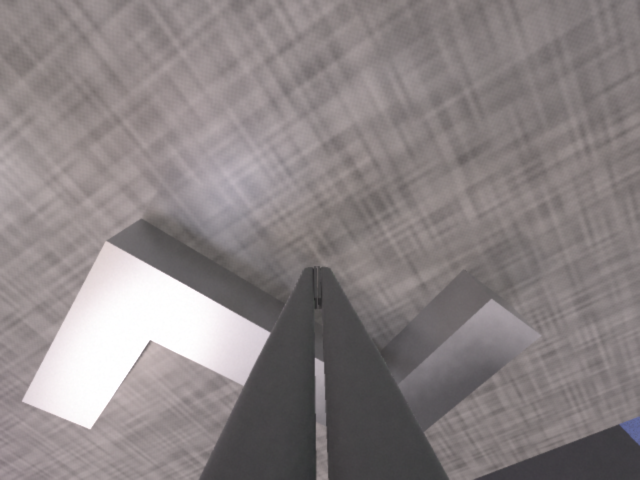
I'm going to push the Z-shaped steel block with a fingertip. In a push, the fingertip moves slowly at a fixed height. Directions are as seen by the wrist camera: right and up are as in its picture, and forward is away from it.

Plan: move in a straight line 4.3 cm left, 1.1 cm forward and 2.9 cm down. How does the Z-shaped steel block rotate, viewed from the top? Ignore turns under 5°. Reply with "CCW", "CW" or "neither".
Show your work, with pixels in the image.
The push goes from [317, 271] to [215, 335].
In the image, it goes mostly left.
The center of mass is at [276, 349]. Projected to the push's height, it's at [277, 342].
The push's line passes above the center of mass.
Pushing left, above the center of mass, turns it counterclockwise.
Answer: CCW
